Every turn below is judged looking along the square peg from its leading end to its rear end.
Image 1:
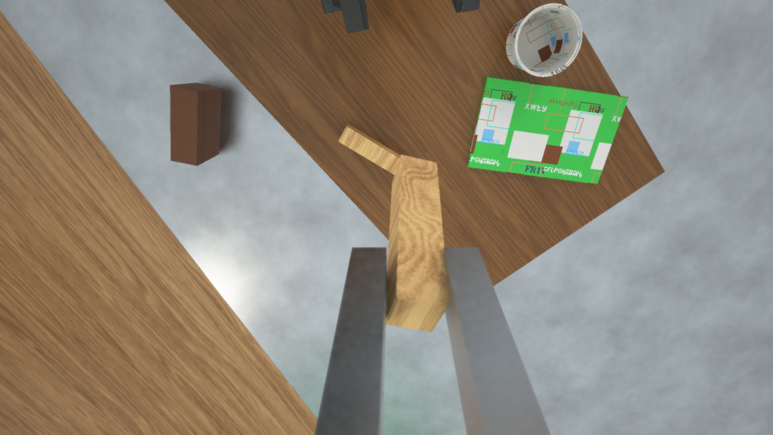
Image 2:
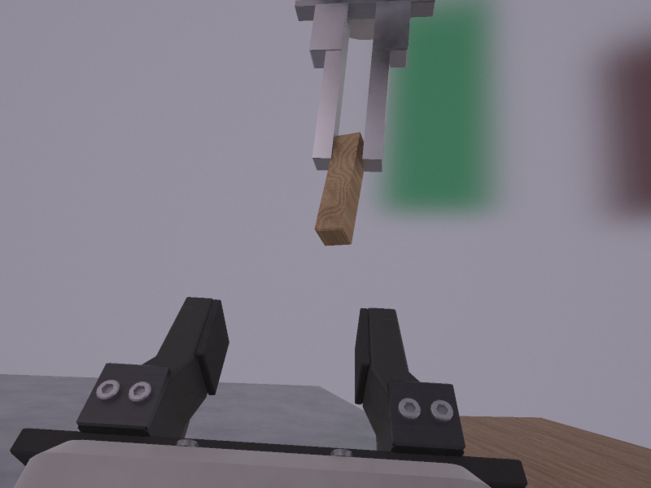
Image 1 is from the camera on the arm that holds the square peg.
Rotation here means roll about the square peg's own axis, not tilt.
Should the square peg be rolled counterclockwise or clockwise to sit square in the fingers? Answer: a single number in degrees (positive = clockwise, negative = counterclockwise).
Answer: 14

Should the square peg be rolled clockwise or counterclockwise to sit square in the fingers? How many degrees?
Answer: clockwise, 14°
